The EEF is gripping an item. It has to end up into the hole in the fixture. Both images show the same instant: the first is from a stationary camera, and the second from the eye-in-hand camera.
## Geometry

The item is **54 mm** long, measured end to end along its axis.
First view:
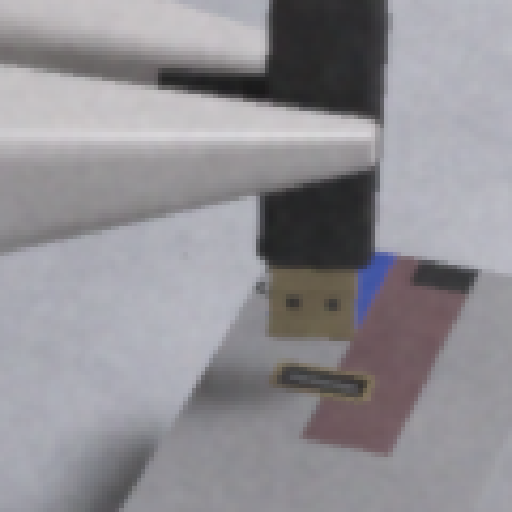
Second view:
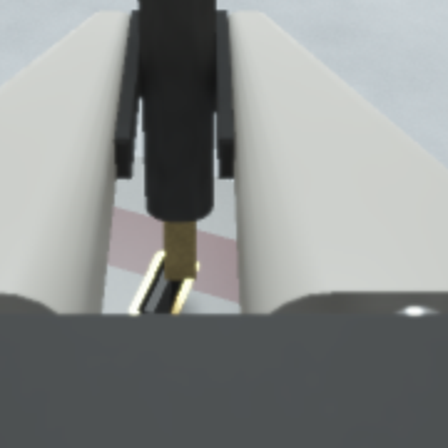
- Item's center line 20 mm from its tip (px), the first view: (318, 202)
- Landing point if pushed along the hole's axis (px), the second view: (176, 296)

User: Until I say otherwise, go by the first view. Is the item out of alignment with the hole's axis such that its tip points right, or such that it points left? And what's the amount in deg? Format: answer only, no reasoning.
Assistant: 1° left

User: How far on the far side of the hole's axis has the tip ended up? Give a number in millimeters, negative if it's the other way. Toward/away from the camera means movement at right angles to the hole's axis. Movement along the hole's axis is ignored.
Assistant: -1.8
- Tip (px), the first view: (310, 332)
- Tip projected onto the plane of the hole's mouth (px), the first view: (309, 388)
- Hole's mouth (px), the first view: (322, 381)

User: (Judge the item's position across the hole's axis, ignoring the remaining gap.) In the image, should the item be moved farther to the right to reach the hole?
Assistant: Yes

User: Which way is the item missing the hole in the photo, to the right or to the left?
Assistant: It's missing it to the left.
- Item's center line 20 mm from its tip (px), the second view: (179, 139)
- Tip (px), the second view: (181, 251)
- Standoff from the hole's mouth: 9.4 mm
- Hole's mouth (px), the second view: (165, 287)

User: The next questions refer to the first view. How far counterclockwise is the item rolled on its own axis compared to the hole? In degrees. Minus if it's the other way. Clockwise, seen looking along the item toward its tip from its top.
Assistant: +17

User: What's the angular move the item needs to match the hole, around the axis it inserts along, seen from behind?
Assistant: 17 degrees clockwise
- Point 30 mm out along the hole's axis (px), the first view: (327, 197)

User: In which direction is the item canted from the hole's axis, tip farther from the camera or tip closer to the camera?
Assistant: Closer

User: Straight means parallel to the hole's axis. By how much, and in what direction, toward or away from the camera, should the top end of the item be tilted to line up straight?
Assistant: 5° toward the camera
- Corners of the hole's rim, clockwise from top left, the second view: (163, 255), (193, 263), (167, 321), (135, 312)
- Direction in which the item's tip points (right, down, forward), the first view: [-0.07, 0.88, 0.46]
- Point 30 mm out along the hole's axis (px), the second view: (179, 129)

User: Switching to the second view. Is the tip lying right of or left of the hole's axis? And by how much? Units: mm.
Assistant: 1.9 mm right

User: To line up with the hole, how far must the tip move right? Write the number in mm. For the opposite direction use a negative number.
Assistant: -1.9

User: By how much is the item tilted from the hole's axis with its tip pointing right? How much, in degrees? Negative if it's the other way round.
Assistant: +5

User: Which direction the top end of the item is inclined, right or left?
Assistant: It is inclined to the left.
